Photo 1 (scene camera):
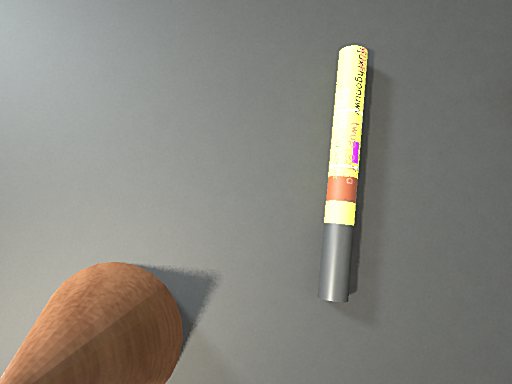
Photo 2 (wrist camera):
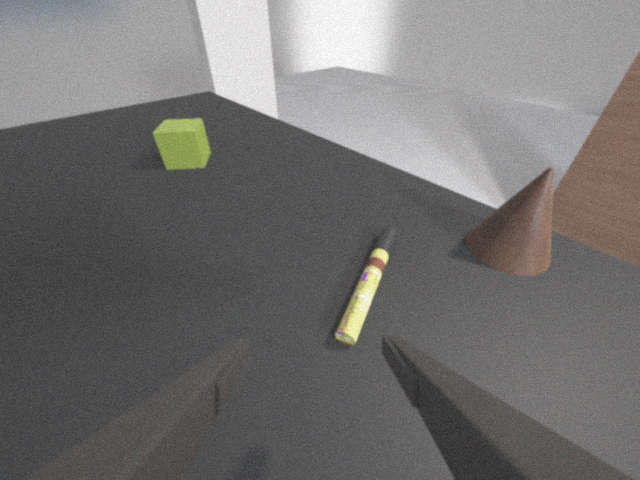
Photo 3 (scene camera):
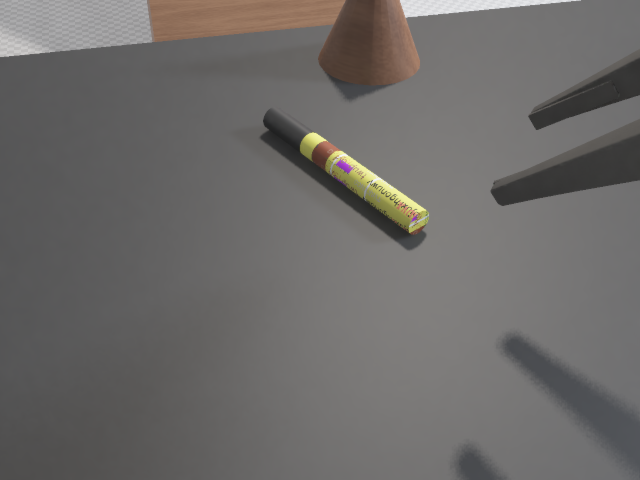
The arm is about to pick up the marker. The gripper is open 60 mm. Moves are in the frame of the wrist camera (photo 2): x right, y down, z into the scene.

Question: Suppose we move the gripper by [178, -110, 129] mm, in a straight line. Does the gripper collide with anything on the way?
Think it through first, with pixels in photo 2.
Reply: Path of the gripper's tip: [316, 345] to [513, 172]
Height above the table: 82 mm to 82 mm
After 221 mm, a finger hits the cone at [545, 177].
Answer: Yes

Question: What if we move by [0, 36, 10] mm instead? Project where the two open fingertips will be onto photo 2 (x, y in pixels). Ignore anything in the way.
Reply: [256, 412] and [377, 409]
